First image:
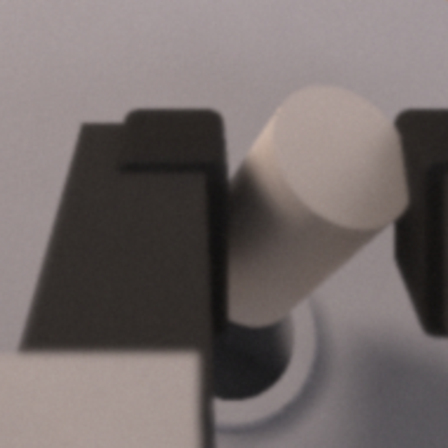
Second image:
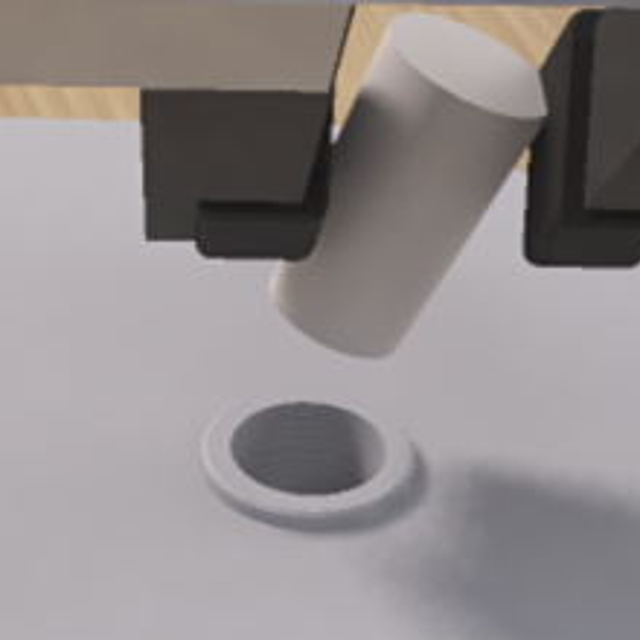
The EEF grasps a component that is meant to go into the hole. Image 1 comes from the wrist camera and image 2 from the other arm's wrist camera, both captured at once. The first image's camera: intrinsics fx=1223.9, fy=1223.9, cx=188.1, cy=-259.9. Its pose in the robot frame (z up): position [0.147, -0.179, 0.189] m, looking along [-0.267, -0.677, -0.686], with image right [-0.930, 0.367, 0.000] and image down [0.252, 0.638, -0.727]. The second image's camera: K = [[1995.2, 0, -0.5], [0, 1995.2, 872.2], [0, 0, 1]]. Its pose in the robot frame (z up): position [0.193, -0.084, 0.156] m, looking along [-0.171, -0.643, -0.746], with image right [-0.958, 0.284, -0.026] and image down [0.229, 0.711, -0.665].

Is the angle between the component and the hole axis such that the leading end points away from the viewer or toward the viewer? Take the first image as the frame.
Toward
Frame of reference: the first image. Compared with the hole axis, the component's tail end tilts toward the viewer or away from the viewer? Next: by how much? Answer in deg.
4° away
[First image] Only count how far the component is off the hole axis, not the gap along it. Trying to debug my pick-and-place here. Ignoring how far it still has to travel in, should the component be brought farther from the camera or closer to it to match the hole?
Closer
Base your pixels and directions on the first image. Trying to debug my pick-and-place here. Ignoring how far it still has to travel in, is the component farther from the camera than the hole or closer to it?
Farther
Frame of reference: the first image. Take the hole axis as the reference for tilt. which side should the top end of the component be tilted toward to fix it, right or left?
left
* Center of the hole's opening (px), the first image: (231, 332)
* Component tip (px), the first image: (245, 265)
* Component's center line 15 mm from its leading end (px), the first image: (300, 203)
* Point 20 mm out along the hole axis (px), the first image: (236, 260)
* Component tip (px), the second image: (335, 312)
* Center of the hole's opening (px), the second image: (308, 447)
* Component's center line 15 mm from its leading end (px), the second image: (412, 173)
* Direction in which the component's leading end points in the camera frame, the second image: [-0.34, 0.63, 0.70]
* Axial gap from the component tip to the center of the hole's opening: 14 mm
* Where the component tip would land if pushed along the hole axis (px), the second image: (321, 435)
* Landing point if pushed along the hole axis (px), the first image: (242, 314)
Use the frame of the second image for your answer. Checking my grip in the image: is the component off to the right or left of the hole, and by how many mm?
Right, 1 mm
